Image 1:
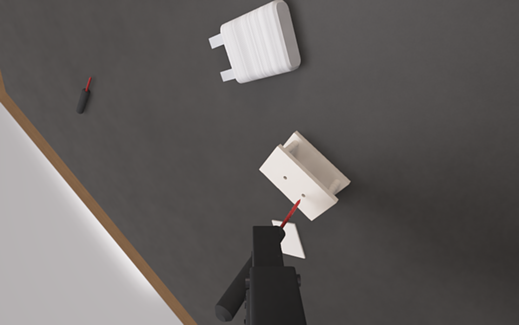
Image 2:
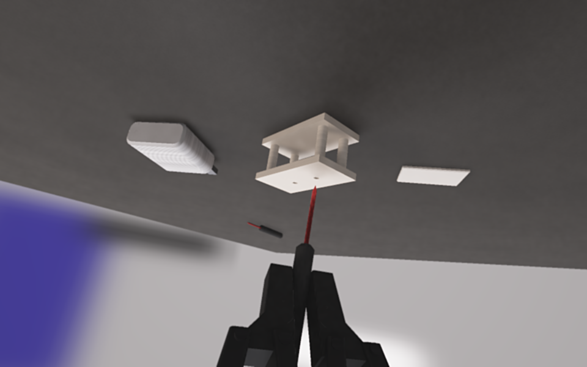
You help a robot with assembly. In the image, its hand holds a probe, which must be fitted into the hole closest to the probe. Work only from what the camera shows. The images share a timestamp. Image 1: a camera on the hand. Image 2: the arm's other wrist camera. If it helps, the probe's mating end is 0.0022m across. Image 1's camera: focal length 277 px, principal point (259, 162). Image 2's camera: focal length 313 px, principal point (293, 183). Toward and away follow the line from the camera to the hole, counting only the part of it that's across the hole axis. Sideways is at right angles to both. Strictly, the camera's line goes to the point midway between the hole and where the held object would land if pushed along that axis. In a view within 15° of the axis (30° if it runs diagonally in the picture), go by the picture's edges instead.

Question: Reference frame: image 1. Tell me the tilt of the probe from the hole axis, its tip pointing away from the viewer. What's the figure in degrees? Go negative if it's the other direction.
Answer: 5

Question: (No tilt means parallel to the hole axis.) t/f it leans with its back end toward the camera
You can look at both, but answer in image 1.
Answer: true

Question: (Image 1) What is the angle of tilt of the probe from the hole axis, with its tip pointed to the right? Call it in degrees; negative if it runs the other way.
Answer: -4

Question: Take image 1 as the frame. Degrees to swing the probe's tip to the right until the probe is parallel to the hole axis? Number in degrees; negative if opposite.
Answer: 4

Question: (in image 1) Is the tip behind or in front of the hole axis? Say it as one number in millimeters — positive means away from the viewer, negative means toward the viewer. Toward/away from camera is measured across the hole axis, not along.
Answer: 0.1
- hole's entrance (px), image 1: (303, 195)
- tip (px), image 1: (300, 199)
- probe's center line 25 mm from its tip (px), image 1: (284, 223)
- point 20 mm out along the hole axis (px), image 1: (287, 213)
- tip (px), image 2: (315, 185)
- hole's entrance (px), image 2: (316, 178)
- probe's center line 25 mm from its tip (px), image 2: (307, 232)
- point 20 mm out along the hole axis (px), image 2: (311, 216)
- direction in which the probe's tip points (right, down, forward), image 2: [0.17, -0.89, 0.41]
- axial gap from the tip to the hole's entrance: 3.9 mm
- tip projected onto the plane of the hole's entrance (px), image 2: (316, 178)
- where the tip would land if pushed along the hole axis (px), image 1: (303, 195)

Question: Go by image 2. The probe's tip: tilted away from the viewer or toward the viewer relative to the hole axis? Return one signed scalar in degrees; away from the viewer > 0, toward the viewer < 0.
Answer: 6
